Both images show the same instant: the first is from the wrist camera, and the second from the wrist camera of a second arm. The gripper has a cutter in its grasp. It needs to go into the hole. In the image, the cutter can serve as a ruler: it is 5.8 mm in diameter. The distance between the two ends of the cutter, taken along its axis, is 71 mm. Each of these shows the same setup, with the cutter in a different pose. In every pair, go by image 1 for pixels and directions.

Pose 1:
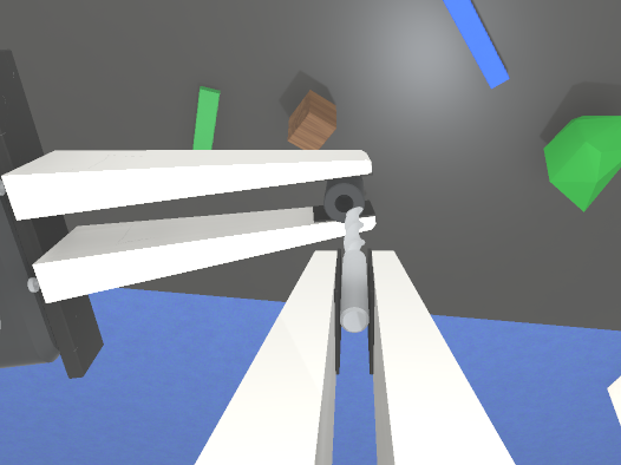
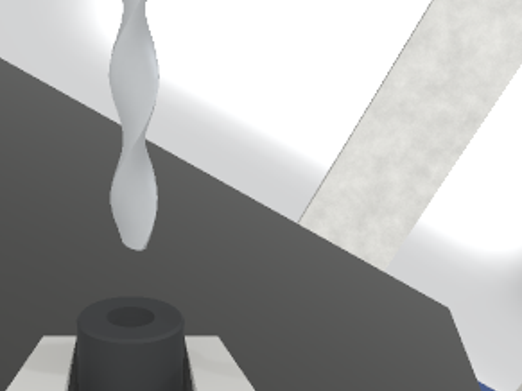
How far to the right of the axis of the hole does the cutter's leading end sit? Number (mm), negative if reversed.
3.4
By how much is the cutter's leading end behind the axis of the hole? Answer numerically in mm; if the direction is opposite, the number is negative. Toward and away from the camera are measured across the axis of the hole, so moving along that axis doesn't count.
0.0
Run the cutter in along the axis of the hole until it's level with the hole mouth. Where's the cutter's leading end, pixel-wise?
(354, 204)

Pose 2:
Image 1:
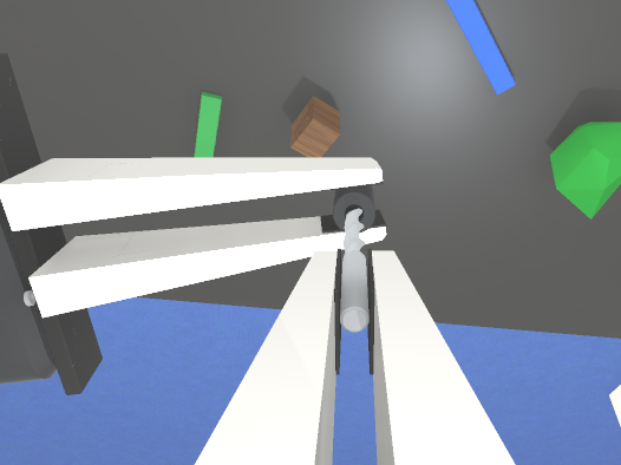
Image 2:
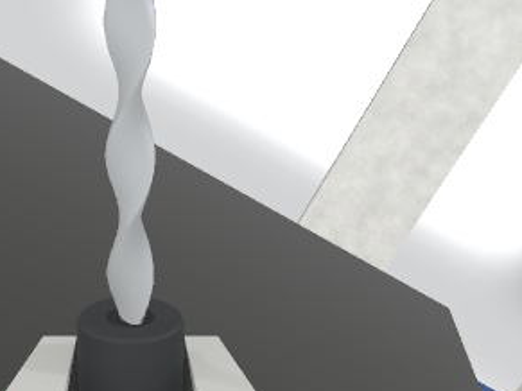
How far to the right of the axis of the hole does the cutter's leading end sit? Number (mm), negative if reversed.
0.0
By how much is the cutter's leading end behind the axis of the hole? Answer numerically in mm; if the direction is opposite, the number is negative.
0.0
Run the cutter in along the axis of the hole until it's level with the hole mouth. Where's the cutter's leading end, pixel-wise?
(354, 213)

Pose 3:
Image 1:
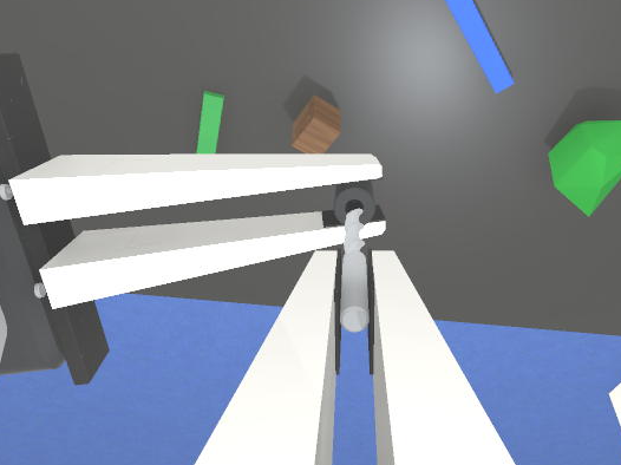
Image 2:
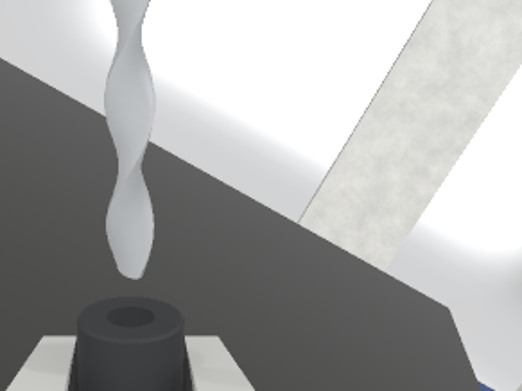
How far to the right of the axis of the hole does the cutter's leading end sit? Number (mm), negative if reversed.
0.0
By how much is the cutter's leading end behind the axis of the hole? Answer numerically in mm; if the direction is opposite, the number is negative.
-0.1
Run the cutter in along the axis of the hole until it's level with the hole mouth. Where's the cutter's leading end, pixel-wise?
(354, 208)
